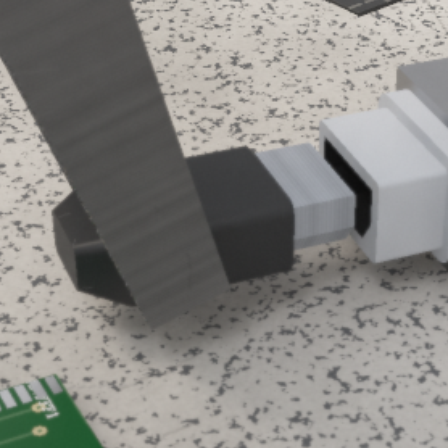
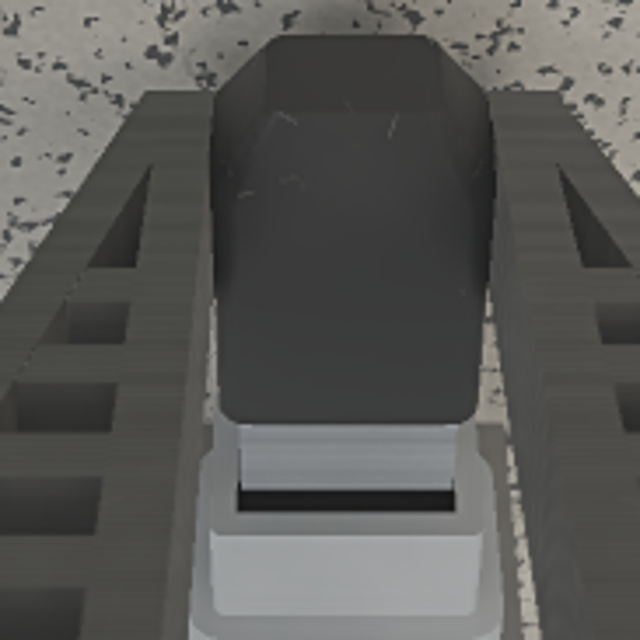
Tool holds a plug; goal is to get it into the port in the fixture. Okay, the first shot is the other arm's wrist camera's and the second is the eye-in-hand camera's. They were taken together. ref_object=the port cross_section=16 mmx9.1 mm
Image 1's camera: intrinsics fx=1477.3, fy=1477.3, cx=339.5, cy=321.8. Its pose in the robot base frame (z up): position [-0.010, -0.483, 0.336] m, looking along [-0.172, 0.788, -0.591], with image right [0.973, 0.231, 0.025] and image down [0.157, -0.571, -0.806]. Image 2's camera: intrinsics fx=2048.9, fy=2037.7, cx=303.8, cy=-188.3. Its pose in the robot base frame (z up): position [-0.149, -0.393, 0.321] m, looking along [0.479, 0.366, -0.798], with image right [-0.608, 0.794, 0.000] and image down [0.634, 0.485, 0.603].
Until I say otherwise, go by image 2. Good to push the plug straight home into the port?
Yes. It's lined up and straight, so push it straight in.
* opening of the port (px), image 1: (346, 190)
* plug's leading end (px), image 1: (332, 193)
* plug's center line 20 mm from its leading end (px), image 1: (195, 222)
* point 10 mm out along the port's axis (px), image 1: (279, 204)
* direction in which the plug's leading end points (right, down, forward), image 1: [0.91, -0.22, 0.34]
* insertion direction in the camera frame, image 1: [0.91, -0.22, 0.34]
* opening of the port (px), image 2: (345, 459)
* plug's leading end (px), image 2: (345, 442)
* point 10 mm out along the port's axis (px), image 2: (347, 375)
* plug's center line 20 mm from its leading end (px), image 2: (349, 261)
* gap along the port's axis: 2.2 mm
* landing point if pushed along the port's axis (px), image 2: (345, 460)
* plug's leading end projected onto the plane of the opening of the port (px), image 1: (346, 190)
